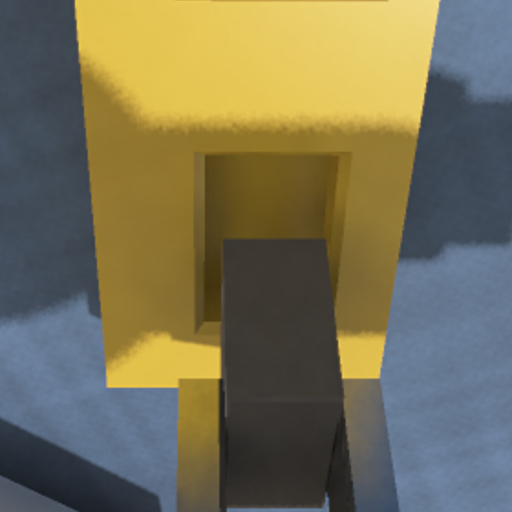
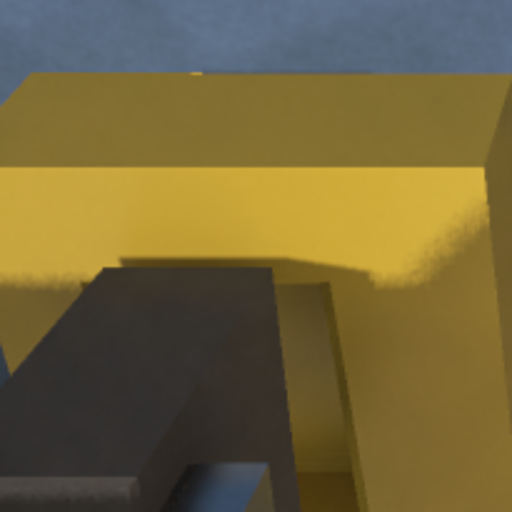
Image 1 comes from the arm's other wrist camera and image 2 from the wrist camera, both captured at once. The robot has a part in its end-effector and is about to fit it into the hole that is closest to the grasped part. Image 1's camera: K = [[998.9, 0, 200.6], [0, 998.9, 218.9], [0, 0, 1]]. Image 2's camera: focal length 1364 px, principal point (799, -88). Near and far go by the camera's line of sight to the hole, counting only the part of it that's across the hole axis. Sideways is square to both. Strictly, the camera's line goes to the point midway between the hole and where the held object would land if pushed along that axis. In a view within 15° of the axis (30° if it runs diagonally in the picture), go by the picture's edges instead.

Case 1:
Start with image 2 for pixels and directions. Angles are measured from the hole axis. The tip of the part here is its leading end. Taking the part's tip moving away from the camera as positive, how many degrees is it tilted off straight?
7°

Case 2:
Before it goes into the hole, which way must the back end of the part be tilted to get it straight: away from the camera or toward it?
The back end must be tilted 7° away from the camera.

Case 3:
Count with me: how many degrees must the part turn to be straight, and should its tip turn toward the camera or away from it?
7 degrees, toward the camera.

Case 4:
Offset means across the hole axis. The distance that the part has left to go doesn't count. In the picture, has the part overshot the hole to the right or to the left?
It has overshot to the left.

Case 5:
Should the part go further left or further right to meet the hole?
right

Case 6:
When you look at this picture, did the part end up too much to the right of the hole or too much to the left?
left

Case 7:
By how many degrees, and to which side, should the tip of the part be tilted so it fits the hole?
4° to the left

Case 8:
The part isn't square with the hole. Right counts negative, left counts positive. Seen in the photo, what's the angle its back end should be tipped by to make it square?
-4°

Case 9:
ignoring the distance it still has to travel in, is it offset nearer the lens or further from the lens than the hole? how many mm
nearer the lens, 4.9 mm

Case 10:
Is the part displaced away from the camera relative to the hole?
No
